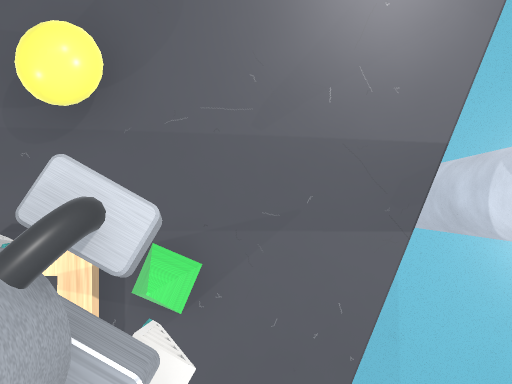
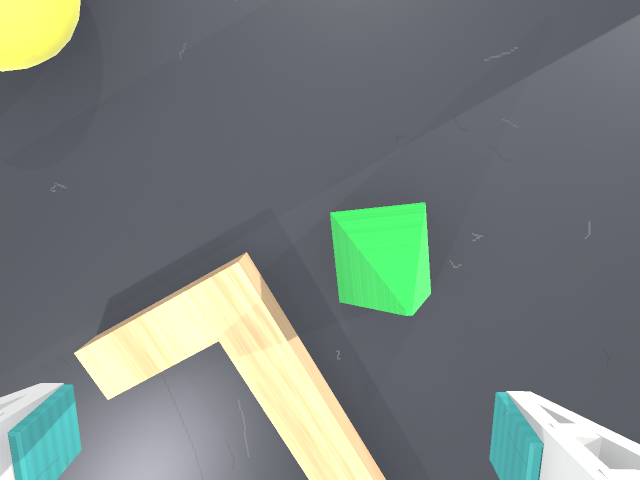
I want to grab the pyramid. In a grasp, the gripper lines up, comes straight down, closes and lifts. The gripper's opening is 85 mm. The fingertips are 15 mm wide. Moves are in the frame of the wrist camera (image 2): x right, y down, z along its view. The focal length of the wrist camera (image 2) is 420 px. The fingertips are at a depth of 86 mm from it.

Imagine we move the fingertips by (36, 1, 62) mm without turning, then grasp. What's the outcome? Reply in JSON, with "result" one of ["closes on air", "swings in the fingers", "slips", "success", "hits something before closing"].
{"result": "closes on air"}

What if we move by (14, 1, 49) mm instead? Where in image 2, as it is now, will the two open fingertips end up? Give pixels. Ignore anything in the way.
(207, 357) and (472, 361)

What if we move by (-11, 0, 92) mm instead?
(177, 326) and (377, 329)
